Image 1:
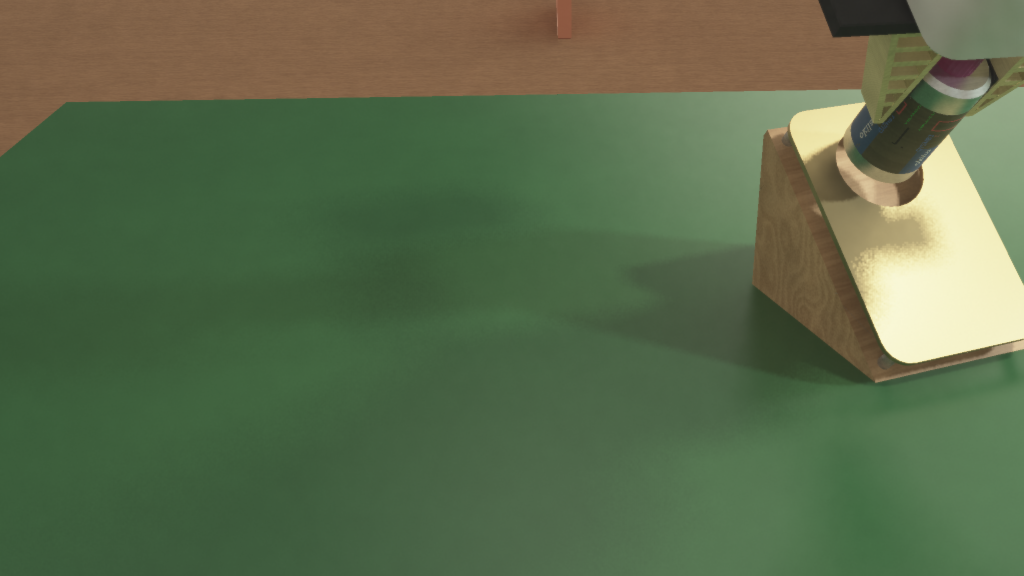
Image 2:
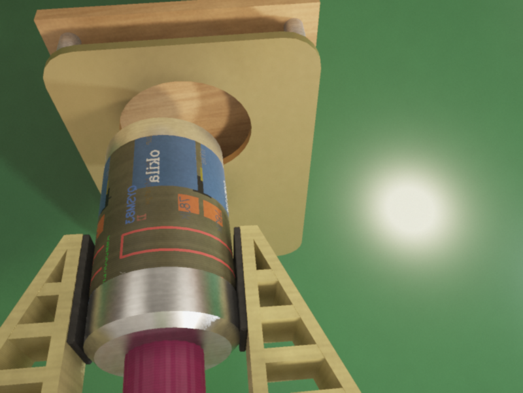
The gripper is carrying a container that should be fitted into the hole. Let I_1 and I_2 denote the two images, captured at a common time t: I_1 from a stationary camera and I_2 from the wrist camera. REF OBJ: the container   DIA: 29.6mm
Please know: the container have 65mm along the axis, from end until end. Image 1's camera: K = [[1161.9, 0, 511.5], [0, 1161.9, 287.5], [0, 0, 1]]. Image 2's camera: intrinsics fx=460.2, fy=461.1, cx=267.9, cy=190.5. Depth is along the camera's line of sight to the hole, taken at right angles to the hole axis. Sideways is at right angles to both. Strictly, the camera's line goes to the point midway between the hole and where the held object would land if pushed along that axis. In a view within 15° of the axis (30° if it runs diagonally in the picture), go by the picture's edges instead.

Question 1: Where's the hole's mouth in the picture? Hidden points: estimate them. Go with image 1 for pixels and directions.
(880, 165)
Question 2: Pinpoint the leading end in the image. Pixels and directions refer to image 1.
(877, 153)
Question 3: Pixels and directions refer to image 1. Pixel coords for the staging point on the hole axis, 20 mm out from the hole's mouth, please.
(906, 137)
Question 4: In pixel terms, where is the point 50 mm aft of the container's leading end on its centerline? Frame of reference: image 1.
(948, 66)
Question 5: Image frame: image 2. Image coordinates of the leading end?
(165, 155)
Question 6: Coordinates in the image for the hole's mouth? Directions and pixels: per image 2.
(187, 131)
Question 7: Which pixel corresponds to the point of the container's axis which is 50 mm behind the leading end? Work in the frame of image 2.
(165, 339)
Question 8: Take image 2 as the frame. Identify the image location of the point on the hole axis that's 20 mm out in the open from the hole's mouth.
(186, 190)
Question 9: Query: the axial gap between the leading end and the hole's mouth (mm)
8.7 mm
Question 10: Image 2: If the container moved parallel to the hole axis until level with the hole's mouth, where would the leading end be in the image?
(166, 131)
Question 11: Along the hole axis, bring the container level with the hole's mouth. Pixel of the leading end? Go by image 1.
(867, 165)
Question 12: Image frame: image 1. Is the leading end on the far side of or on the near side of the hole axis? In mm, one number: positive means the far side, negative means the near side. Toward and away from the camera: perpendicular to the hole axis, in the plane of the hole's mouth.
-4.1
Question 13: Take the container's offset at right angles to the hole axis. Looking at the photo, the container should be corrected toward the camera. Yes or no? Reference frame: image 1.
No
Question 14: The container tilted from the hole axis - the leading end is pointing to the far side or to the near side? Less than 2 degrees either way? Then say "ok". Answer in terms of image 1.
near side
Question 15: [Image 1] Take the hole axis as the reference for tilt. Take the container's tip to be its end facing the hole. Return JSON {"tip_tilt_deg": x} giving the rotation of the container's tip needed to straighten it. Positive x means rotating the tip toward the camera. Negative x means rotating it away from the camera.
{"tip_tilt_deg": -4}
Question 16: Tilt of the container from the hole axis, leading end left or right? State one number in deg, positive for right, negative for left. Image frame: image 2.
-1
